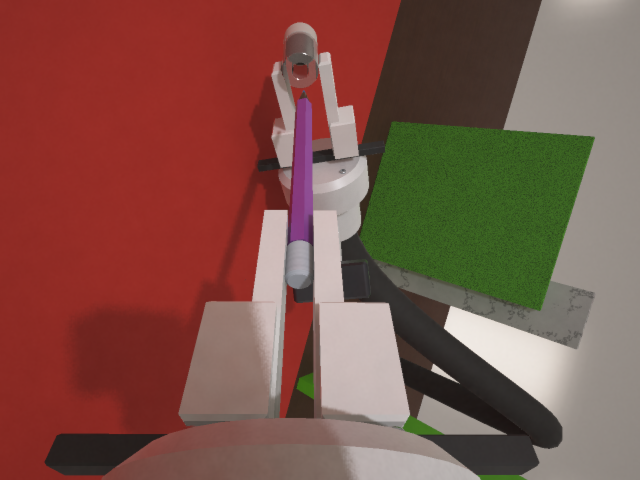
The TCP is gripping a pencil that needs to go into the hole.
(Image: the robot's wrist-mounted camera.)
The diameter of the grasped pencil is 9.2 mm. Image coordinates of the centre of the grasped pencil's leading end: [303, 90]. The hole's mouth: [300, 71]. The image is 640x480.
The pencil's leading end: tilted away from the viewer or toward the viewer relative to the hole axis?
Away

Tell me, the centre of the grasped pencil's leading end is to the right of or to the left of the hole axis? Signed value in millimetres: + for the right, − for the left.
2.4

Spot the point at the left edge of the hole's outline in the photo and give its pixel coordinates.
[291, 71]

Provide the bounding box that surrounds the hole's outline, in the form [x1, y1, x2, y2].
[291, 63, 308, 79]

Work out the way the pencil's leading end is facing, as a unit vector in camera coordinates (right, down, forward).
[0.00, -0.70, 0.71]

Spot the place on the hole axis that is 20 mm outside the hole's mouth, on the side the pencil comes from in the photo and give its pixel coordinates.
[299, 89]

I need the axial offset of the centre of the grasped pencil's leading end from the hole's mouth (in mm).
20.6 mm

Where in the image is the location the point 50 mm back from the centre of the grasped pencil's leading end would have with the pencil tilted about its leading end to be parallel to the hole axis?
[303, 145]

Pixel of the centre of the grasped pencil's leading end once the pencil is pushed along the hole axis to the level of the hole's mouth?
[303, 72]

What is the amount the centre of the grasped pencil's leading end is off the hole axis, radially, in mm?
2.5 mm
